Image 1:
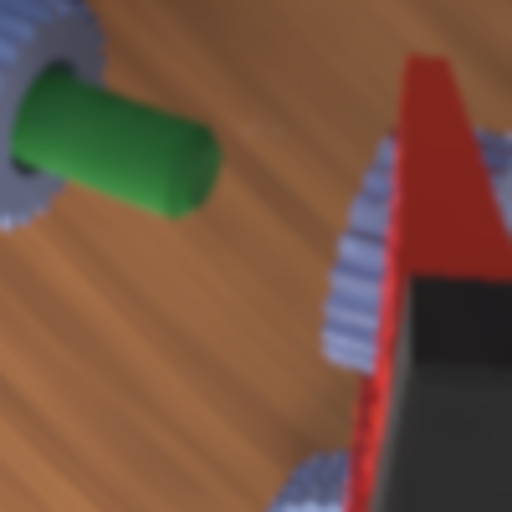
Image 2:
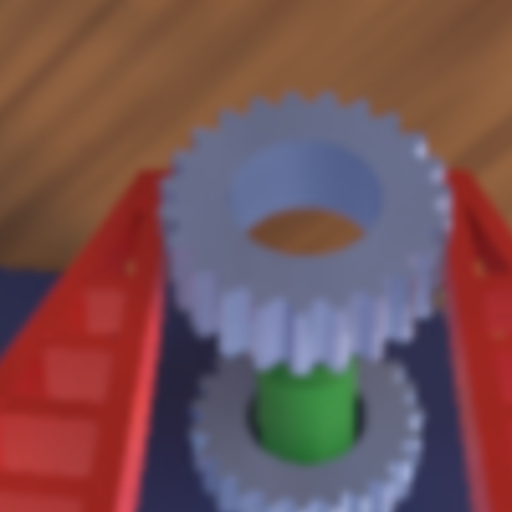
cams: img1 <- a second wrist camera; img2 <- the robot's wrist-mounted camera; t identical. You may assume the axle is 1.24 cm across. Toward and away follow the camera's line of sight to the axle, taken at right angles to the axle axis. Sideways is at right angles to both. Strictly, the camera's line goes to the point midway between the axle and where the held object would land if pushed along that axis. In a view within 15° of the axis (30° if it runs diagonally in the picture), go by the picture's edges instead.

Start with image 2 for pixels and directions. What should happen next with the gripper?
It's lined up and straight, so slide it straight on.
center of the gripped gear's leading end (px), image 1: (374, 236)
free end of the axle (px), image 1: (206, 177)
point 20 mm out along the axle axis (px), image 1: (370, 229)
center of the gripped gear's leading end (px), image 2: (305, 262)
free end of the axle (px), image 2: (306, 341)
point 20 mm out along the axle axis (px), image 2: (305, 258)
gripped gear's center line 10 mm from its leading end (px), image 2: (305, 213)
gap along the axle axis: 20.9 mm
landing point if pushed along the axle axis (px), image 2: (305, 348)
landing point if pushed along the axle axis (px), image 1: (202, 181)
